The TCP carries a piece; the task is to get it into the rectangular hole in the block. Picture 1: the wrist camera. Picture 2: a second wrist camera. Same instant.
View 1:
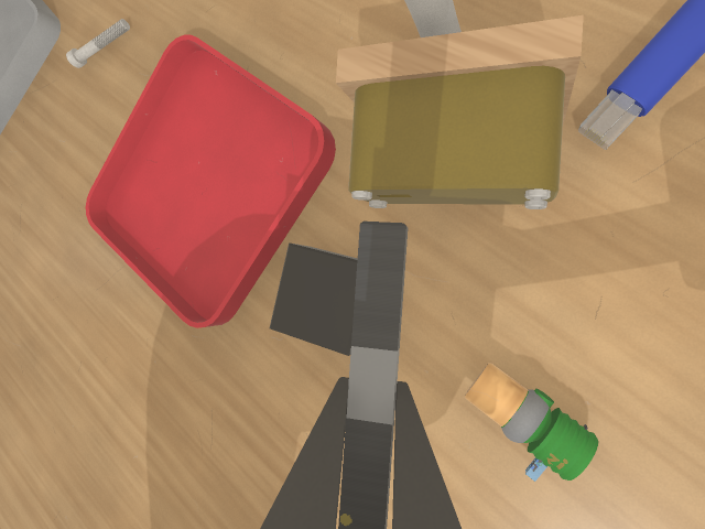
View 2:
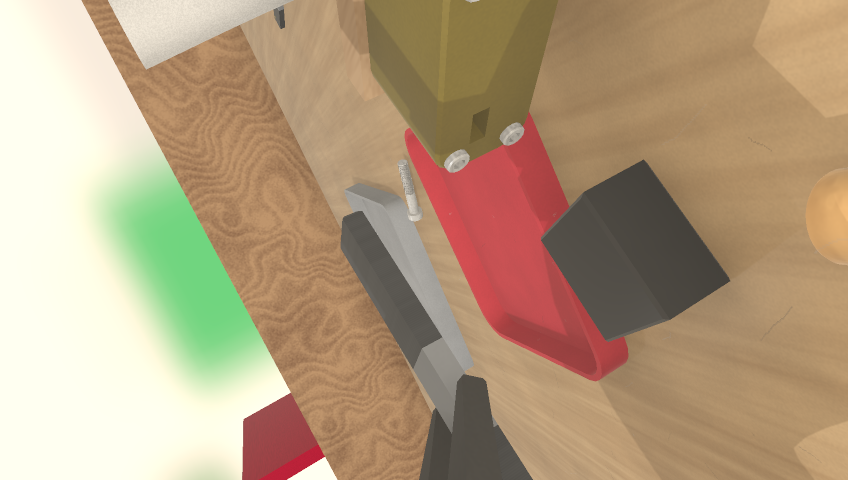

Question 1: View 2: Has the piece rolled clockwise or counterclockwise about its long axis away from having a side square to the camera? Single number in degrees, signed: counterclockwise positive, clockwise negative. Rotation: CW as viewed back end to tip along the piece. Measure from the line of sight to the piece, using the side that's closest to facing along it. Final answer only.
-18
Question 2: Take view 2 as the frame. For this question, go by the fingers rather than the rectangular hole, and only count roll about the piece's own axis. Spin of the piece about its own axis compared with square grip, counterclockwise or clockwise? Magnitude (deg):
counterclockwise, 9°
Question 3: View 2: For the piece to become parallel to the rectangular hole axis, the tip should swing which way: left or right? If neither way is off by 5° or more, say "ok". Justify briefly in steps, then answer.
Tip at (349, 227)
50 mm back along its center line: (495, 464)
If it were straight, that would be at (492, 465)
The difference has a component of 2.1 px right
At about 6.19 px/mm, that's 2.1 / 6.19 = 0.3 mm
Its back end leans asin(0.3 / 50) = 0° that way
So: ok
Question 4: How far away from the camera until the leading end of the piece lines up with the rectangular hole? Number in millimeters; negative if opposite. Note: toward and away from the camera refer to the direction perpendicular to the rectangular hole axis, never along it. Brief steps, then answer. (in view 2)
View 2: tip at (349, 227), rectangular hole at (479, 126)
View 1: tip at (384, 222), rectangular hole at (394, 196)
Let g be the gap along the axis, d the offset away from view 2's camera, and s the offset to the right in view 2
s ≈ -34.7 mm
In view 2 it looks -0.6 mm out along the axis: 0.88 g + 0.47 d + 0.07 s = -0.6
In view 1 it looks -1.8 mm across the axis (right is positive): -0.81 d + 0.58 s = -1.8
Solving: g = 14.2 mm, d = -22.6 mm
So: 22.6
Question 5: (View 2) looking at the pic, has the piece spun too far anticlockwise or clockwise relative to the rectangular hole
clockwise
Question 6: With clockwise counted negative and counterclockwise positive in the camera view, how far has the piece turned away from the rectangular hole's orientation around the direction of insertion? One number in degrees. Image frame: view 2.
-9°
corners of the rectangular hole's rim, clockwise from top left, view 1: (375, 194), (408, 194), (412, 197), (380, 197)
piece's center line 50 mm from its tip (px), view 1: (369, 437)
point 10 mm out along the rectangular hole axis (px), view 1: (392, 226)
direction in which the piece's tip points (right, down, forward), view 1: [0.07, -1.00, 0.00]
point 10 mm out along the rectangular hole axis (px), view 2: (503, 156)
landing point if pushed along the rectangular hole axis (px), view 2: (317, 174)
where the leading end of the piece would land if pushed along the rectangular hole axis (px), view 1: (388, 163)
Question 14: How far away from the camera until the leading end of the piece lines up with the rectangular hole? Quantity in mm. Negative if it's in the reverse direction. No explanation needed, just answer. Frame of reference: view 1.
41.3
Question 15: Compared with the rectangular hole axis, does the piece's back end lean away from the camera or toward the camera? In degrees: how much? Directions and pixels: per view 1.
away, 1°
